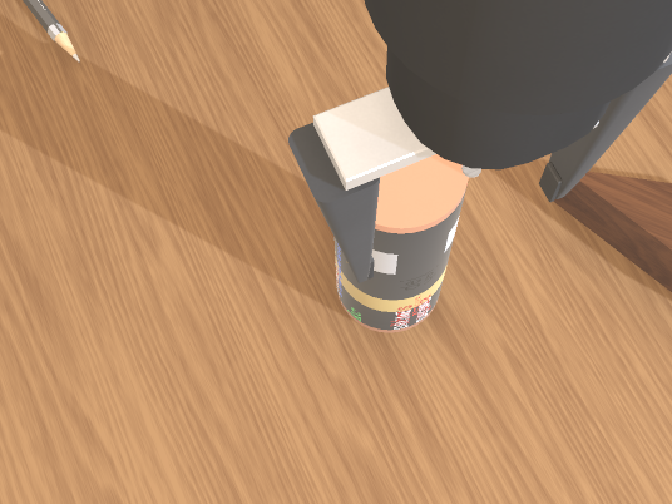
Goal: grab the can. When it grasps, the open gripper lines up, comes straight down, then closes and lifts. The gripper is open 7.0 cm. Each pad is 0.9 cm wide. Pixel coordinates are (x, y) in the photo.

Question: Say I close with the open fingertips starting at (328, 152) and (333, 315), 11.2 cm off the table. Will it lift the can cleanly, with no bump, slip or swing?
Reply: No
